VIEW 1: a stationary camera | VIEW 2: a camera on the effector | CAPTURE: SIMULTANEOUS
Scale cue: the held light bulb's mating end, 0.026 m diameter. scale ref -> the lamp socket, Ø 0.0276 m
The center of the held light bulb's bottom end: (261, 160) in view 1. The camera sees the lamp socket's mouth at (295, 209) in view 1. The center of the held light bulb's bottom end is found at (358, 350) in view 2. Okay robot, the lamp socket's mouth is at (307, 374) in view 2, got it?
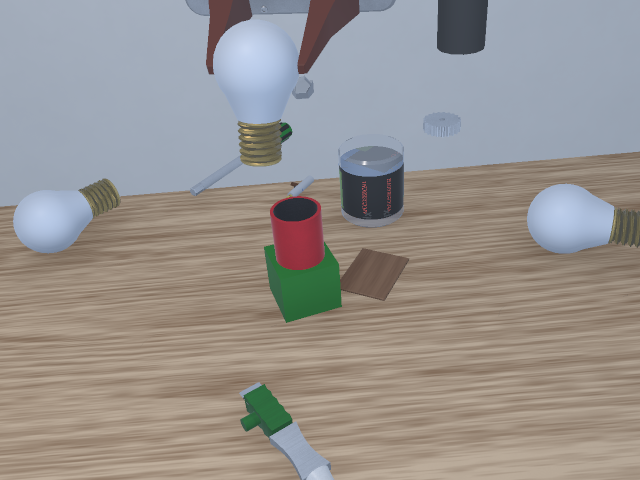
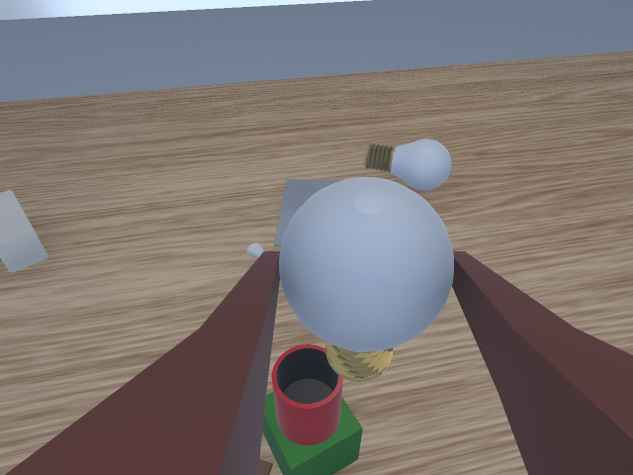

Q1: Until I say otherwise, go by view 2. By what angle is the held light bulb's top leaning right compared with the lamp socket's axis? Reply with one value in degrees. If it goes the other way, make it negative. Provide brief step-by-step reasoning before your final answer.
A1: Leading end at (358, 350)
50 mm back along its center line: (363, 275)
If it were straight, that would be at (368, 255)
The difference has a component of 5.3 px left
At about 3.32 px/mm, that's 5.3 / 3.32 = 1.6 mm
Its top leans asin(1.6 / 50) = 2° that way, so its leading end points right
Answer: -2

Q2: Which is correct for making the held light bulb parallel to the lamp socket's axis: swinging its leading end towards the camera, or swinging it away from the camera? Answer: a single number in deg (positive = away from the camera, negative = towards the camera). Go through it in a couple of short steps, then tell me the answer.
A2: If it were straight, the held light bulb would be seen about 35° from end-on
It's seen about 26° from end-on
Its top leans 35 - 26 = 9° towards the camera, so its leading end points away from the camera
Answer: -9

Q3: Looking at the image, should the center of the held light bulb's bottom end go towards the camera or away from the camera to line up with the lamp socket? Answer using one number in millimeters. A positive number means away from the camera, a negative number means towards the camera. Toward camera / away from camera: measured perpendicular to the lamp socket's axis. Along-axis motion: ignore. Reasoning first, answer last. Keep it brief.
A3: View 2: leading end at (358, 350), lamp socket at (307, 374)
View 1: leading end at (261, 160), lamp socket at (295, 209)
Let g be the gap along the axis, d the offset away from view 2's camera, and s the offset to the right in view 2
s ≈ 20.5 mm
In view 2 it looks 8.0 mm out along the axis: 0.53 g + 0.85 d - 0.08 s = 8.0
In view 1 it looks 31.8 mm out along the axis: 0.85 g - 0.5 d + 0.16 s = 31.8
Solving: g = 29.4 mm, d = -7.0 mm
Answer: 7.0
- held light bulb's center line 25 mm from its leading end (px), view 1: (259, 119)
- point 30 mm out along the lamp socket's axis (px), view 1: (290, 166)
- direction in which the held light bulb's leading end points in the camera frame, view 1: [0.00, 0.90, 0.44]
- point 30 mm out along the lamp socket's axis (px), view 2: (306, 332)
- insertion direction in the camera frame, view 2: [0.00, 0.76, 0.65]
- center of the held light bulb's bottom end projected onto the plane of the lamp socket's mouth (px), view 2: (353, 391)
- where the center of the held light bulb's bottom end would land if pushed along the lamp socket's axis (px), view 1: (266, 201)

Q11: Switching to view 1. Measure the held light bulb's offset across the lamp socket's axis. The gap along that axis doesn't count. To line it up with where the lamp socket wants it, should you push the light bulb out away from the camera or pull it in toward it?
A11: Pull in

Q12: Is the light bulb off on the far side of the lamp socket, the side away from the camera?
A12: Yes
